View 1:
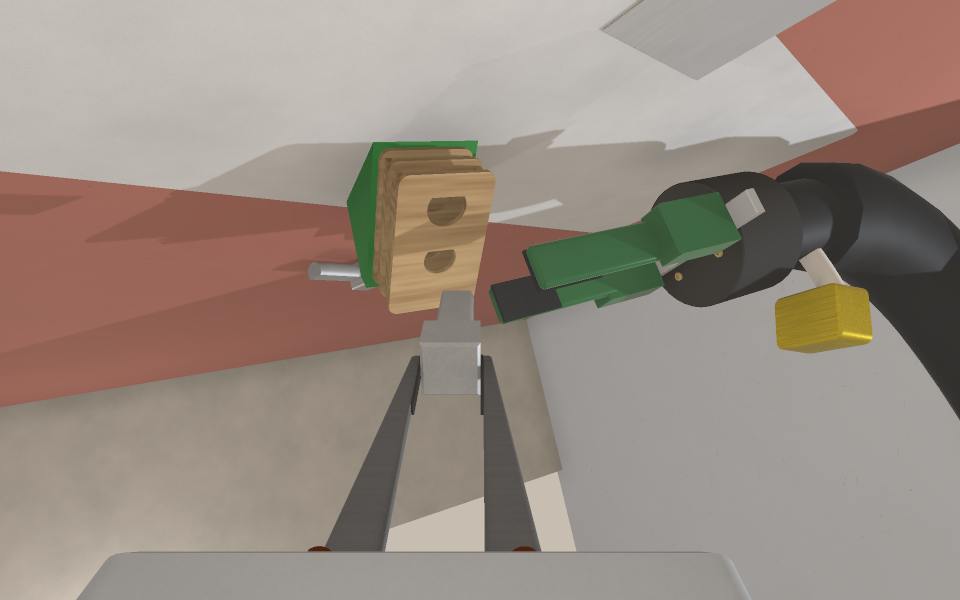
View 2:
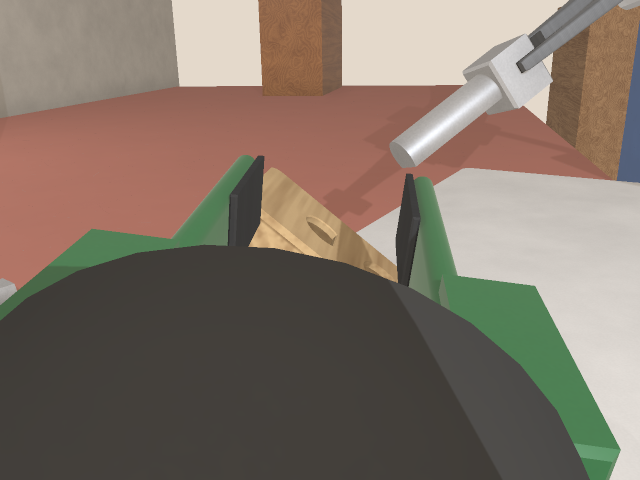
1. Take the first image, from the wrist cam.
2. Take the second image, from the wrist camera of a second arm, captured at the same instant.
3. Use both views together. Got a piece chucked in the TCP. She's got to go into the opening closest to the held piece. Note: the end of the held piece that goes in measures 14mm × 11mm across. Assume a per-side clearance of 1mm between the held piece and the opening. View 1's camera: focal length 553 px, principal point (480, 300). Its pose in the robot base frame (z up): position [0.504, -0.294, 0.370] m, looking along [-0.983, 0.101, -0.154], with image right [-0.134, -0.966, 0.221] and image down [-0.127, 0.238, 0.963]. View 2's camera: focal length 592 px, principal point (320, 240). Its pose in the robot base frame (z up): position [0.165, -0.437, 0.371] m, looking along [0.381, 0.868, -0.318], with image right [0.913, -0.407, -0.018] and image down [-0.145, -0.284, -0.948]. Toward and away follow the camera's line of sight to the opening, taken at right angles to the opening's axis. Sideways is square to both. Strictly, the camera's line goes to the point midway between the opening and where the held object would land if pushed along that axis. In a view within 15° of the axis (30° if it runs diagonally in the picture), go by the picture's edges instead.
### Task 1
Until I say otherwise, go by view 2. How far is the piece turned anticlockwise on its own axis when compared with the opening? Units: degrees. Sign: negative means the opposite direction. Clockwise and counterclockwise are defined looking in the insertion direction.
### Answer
6
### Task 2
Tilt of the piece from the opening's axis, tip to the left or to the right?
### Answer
left
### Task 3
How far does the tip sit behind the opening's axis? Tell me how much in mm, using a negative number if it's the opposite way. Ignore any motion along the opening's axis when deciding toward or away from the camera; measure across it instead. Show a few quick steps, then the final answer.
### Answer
View 2: tip at (402, 158), opening at (324, 231)
View 1: tip at (457, 299), opening at (439, 260)
Let g be the gap along the axis, d the offset away from view 2's camera, and s the offset to the right in view 2
s ≈ 3.8 mm
In view 2 it looks 37.3 mm out along the axis: 0.95 g + 0.31 d = 37.3
In view 1 it looks -3.3 mm across the axis (right is positive): -0.75 d + 0.66 s = -3.3
Solving: g = 36.7 mm, d = 7.7 mm
=> 7.7
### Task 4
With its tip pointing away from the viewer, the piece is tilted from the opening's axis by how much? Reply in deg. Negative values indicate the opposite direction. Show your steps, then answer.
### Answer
If it were straight, the piece would be seen about 82° from end-on
It's seen about 110° from end-on
Its back end leans 110 - 82 = 28° away from the viewer, so its tip points toward the viewer
=> -28
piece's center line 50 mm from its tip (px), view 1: (451, 356)
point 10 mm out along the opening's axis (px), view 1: (447, 271)
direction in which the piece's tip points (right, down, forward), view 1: [0.00, -0.39, 0.92]
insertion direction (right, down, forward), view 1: [-0.42, -0.59, 0.69]
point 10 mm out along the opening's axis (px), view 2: (342, 210)
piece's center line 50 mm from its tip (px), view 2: (505, 76)
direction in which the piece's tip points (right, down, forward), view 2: [-0.77, 0.62, -0.16]
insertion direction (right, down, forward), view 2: [-0.62, 0.71, 0.33]
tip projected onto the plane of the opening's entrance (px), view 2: (336, 233)
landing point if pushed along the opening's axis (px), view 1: (426, 253)
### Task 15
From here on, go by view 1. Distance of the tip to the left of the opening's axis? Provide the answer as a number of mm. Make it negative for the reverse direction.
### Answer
3.4
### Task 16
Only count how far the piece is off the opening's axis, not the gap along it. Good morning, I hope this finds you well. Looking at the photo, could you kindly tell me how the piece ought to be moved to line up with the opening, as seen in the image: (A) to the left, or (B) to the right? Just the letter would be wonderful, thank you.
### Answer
B
